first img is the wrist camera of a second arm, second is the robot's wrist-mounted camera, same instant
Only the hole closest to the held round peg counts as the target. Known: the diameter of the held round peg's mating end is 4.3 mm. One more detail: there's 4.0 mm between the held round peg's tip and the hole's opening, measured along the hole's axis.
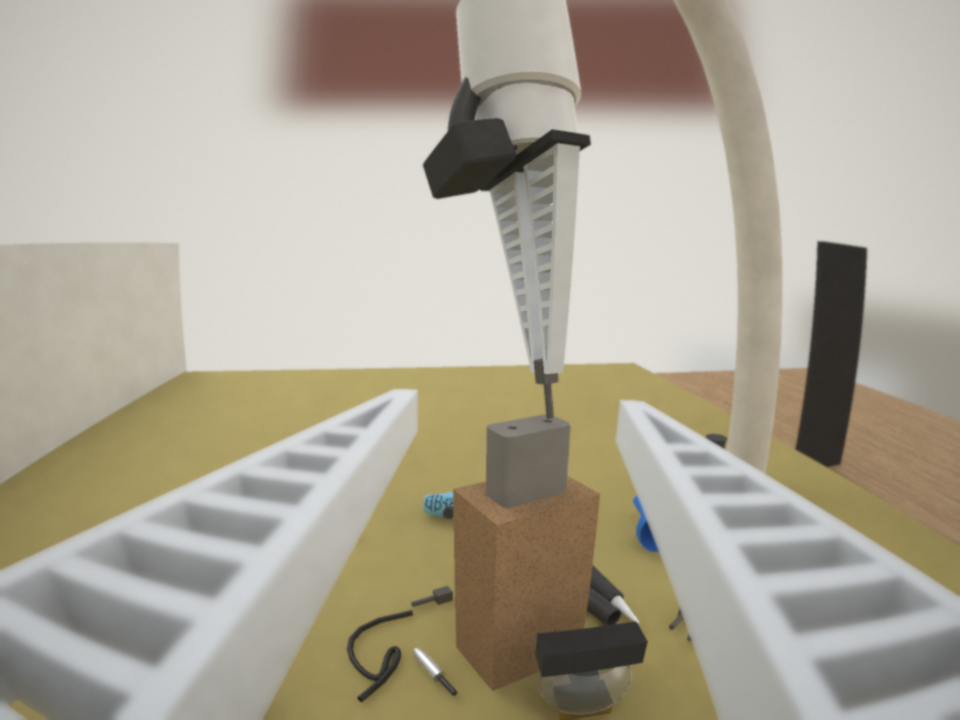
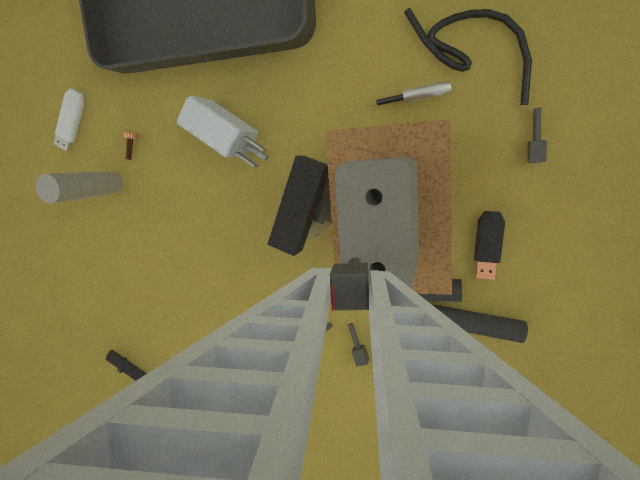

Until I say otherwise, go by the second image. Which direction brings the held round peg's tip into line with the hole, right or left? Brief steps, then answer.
Tip at (354, 263), hole at (377, 270)
Gap along the axis ≈ 4.0 mm
Pushed straight in, it lands at (357, 260)
Its miss has a component of 20.2 px left
Scale that way ≈ 3.08 px/mm
Offset = 20.2 / 3.08 = 6.6 mm
So: right

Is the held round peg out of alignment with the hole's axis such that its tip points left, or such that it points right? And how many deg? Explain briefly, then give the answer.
Tip at (354, 263)
30 mm back along its center line: (349, 290)
If it were straight, that would be at (331, 295)
The difference has a component of 17.9 px right
At about 3.99 px/mm, that's 17.9 / 3.99 = 4.5 mm
Its tail end leans asin(4.5 / 30) = 9° that way, so its tip points left
So: 9° left

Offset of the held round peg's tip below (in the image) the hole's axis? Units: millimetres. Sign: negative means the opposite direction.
-2.7

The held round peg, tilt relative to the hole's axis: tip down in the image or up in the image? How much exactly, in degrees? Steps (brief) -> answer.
Tip at (354, 263)
30 mm back along its center line: (349, 290)
If it were straight, that would be at (331, 295)
The difference has a component of 6.2 px up in the image
At about 3.87 px/mm, that's 6.2 / 3.87 = 1.6 mm
Its tail end leans asin(1.6 / 30) = 3° that way, so its tip points down in the image
So: 3° down

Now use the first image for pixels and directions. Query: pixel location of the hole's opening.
(547, 420)

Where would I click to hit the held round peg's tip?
(550, 417)

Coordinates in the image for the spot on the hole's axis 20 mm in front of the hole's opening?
(549, 386)

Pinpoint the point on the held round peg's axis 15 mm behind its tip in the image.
(547, 390)

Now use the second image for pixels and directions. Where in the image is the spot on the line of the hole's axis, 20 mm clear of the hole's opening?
(366, 289)

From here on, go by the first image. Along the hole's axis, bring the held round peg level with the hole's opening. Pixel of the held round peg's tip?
(549, 424)
